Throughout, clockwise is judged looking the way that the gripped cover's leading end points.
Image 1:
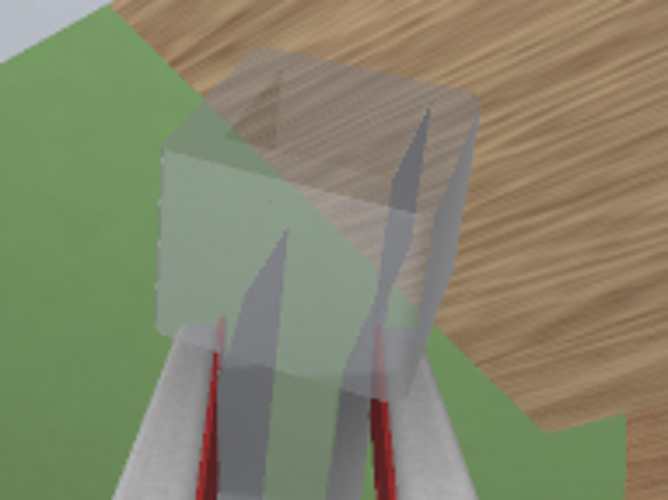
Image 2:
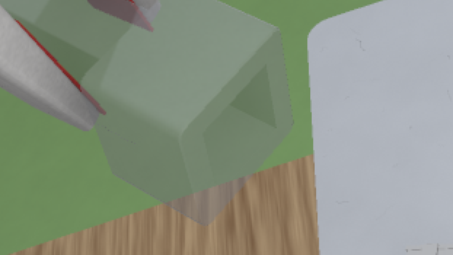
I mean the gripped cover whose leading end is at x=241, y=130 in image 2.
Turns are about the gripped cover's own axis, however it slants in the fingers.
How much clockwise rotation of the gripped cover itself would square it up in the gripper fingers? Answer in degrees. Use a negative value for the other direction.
18
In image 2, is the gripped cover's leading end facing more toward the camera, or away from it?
Toward
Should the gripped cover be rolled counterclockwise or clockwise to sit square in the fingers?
Clockwise
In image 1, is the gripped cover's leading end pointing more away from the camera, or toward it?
Toward
